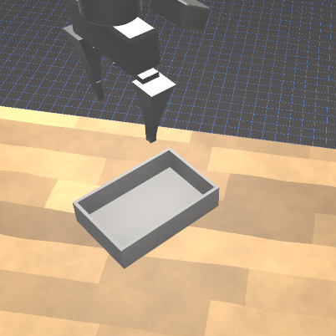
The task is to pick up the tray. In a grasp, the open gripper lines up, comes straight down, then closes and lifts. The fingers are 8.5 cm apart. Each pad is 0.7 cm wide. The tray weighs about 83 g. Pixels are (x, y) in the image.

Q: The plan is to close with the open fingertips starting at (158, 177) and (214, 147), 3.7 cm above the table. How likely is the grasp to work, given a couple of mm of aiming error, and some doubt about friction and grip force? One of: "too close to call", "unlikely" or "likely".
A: unlikely
